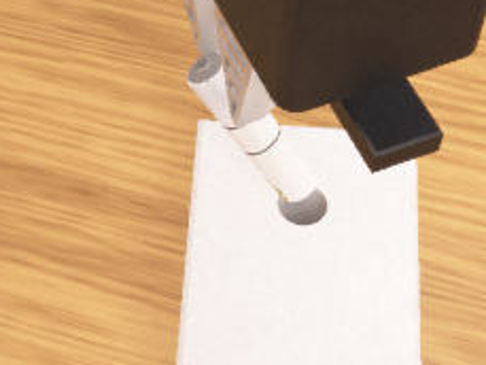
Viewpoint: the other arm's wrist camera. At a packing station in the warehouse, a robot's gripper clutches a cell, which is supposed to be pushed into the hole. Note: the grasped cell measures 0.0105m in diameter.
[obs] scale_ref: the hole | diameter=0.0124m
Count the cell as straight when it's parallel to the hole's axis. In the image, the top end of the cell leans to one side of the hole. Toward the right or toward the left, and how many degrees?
Toward the left, 34.4°
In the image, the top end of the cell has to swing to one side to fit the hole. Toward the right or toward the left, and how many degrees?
Toward the right, 34.4°
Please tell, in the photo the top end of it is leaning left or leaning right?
left
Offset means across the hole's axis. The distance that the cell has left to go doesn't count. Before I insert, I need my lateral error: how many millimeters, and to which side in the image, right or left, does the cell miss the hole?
1.3 mm, left
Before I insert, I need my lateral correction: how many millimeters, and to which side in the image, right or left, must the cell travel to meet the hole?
1.3 mm, right
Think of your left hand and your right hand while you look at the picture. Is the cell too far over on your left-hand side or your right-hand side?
It's too far over on the left-hand side.
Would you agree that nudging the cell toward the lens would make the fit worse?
No
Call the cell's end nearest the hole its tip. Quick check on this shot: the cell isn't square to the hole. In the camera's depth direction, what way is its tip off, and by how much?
Toward the camera, 6.3°
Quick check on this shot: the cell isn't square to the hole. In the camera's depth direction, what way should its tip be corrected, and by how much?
Away from the camera, 6.3°
